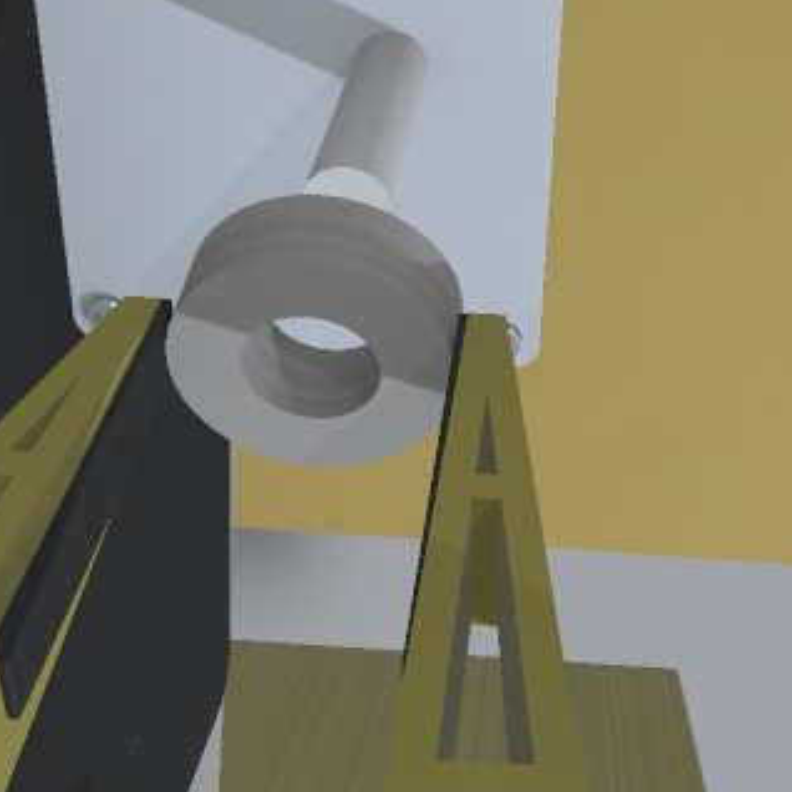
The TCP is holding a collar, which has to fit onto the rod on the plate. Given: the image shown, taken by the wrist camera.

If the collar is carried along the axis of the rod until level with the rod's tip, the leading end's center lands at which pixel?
(357, 207)
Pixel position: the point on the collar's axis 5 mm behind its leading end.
(319, 336)
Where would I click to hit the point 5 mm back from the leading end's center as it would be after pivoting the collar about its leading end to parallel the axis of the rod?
(318, 329)
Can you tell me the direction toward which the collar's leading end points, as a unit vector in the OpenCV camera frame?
[0.04, -0.63, 0.78]
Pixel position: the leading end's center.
(327, 301)
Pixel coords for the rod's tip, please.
(345, 207)
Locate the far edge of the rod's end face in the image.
(334, 243)
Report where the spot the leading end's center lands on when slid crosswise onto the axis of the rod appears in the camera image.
(315, 300)
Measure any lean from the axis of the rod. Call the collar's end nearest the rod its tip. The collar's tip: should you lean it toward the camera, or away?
away
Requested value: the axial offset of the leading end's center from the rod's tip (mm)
19 mm
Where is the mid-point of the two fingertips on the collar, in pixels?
(317, 338)
